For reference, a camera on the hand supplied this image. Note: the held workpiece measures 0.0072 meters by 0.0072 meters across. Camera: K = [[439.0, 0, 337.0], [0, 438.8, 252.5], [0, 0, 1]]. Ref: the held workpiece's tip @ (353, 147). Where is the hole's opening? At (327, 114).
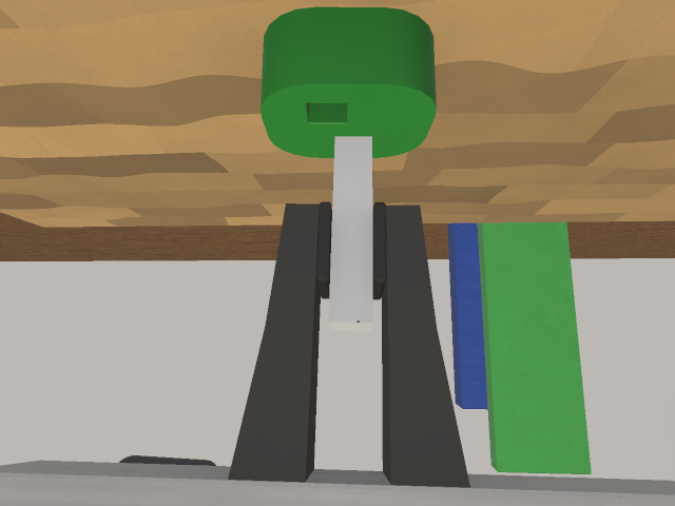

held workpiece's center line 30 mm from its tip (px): (351, 291)
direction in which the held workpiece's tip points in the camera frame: [0.03, -0.94, 0.35]
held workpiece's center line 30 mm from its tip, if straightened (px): (353, 296)
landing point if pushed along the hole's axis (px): (353, 111)

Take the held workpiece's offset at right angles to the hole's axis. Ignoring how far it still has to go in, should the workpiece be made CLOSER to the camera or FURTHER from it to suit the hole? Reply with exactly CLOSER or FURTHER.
FURTHER

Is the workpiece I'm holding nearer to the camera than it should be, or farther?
It's nearer than it should be.

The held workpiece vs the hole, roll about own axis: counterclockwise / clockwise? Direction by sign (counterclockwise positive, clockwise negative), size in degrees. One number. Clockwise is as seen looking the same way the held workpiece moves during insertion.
+2

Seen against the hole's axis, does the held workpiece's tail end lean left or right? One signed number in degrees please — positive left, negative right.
+1

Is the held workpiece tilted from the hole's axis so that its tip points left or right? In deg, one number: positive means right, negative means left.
+1

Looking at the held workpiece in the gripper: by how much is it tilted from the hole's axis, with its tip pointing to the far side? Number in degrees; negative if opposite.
+10
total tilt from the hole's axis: 10°
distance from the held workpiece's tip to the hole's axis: 5.5 mm
